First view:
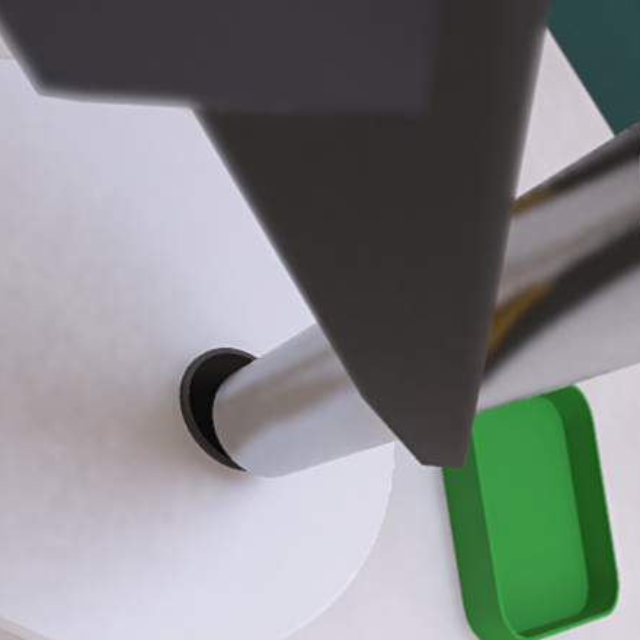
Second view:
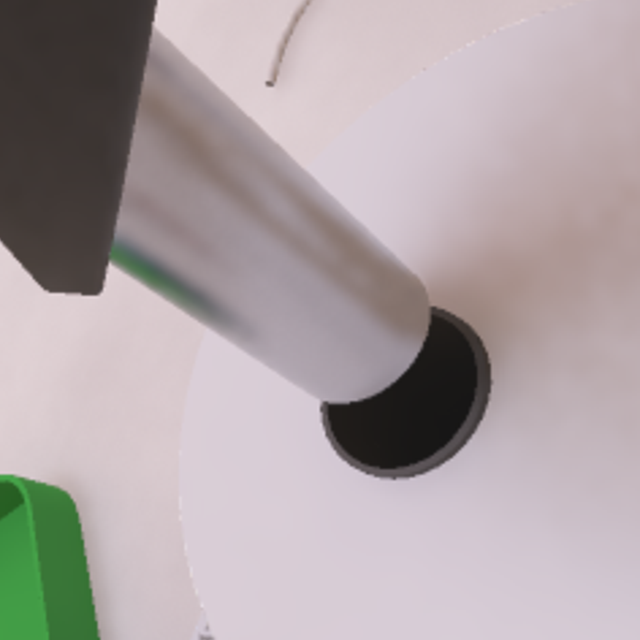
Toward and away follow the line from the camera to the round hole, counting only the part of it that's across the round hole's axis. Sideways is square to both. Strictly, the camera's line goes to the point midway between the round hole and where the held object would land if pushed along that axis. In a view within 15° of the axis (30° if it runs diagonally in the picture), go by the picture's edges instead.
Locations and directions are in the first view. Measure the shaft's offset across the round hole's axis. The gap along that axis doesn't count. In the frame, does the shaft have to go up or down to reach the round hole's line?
It has to go up in the frame.

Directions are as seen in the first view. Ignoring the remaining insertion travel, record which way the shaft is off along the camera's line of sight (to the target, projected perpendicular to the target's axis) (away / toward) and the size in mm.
Toward, 4.5 mm

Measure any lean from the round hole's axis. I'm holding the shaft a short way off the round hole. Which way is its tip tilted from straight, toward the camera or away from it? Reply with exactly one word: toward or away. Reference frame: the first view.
away
